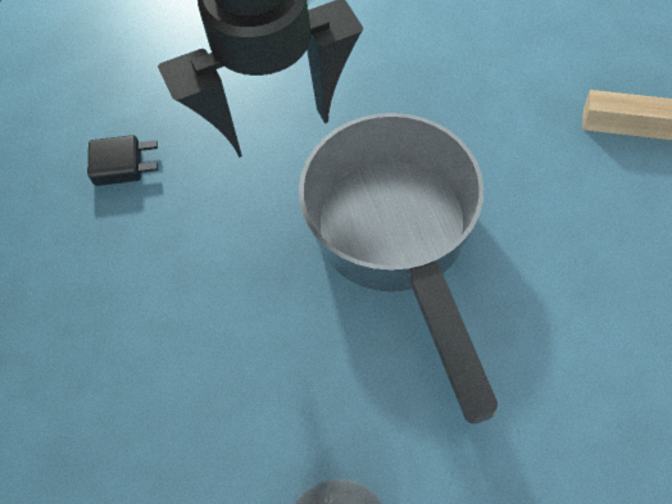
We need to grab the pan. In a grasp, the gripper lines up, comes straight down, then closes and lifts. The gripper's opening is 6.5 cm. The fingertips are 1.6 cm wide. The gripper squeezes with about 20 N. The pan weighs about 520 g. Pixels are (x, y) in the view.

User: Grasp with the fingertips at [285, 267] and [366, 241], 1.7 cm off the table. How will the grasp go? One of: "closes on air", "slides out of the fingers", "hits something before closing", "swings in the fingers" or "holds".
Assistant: swings in the fingers
